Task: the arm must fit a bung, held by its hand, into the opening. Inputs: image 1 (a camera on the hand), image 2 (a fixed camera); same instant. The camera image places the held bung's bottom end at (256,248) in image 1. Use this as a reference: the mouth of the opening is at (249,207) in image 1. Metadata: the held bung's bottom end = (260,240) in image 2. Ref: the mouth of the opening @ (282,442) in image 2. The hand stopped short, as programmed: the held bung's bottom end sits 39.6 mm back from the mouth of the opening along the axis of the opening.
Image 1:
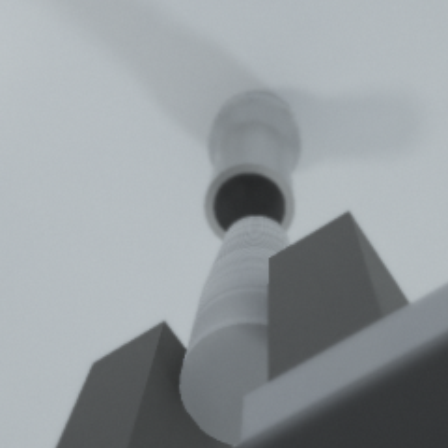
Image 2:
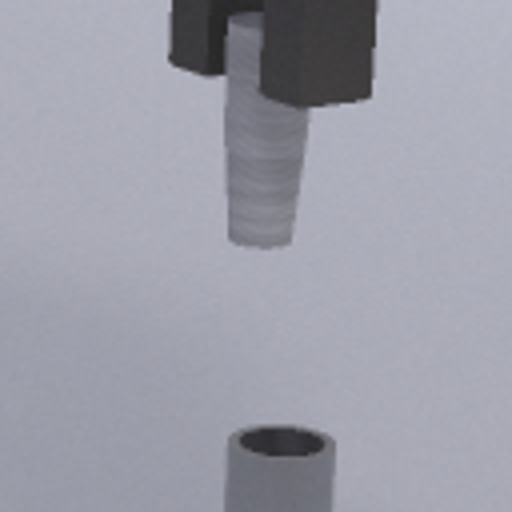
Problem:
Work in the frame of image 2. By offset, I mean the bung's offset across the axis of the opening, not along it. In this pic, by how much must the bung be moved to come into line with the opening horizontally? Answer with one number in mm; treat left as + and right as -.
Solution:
-6.3 mm

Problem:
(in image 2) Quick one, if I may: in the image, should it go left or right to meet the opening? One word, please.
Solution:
right

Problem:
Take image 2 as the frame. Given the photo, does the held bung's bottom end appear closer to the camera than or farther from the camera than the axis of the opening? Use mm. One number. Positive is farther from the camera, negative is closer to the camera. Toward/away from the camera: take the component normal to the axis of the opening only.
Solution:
1.8
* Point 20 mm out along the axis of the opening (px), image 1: (246,239)
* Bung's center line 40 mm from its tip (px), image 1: (250,373)
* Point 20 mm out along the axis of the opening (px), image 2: (287,343)
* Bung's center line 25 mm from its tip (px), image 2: (267,113)
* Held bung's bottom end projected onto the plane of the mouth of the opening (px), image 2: (249,437)
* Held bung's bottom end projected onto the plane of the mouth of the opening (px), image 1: (259,182)

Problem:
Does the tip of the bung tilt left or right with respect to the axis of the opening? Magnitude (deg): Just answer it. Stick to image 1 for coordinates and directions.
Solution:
0 degrees

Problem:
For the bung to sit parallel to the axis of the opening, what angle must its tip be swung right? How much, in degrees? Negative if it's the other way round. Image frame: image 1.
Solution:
0

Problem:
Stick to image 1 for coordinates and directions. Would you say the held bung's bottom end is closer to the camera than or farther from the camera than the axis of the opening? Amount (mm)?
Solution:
Closer, 6.3 mm

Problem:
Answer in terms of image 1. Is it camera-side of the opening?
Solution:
Yes.
